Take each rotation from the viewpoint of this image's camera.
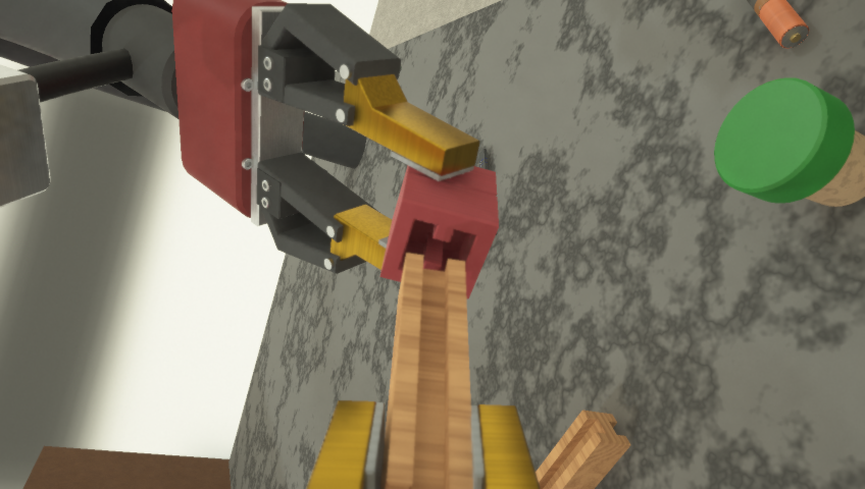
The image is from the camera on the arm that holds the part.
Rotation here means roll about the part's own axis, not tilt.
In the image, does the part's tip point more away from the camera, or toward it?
Away
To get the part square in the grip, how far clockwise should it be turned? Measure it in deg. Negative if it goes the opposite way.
-8.4
